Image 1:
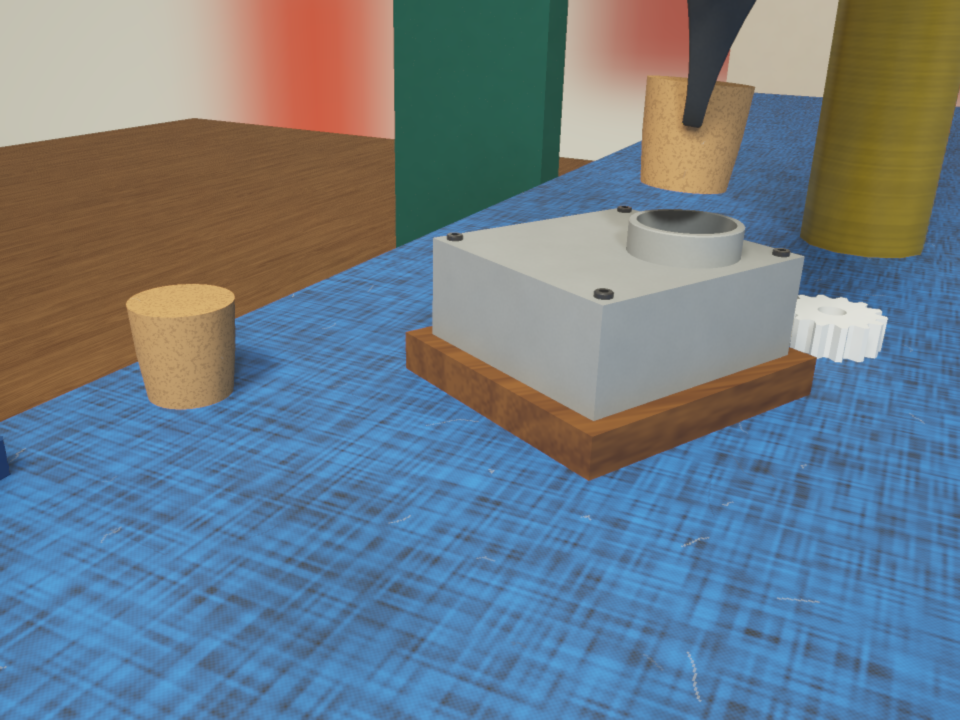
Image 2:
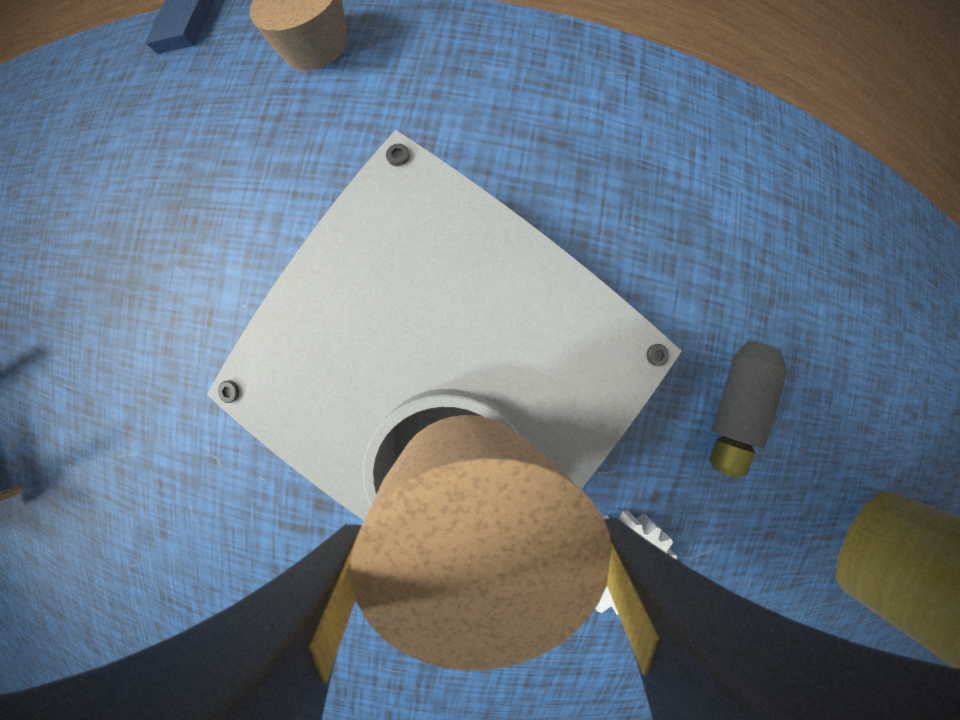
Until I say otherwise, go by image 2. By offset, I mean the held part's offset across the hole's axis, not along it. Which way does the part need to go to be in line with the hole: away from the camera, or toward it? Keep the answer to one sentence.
It needs to go away from the camera.

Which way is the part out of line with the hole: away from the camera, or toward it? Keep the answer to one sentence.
It is out of line toward the camera.

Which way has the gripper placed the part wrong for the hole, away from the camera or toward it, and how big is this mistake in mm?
Toward the camera, 2.8 mm.

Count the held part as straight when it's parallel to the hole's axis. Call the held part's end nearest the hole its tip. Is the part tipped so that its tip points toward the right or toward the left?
Its tip points toward the left.

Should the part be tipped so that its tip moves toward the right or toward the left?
Its tip should move toward the right.

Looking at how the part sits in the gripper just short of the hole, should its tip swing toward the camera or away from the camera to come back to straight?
Its tip should swing 3° away from the camera.

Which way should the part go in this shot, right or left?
It should go left.

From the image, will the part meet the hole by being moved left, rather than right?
Yes

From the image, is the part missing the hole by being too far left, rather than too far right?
No
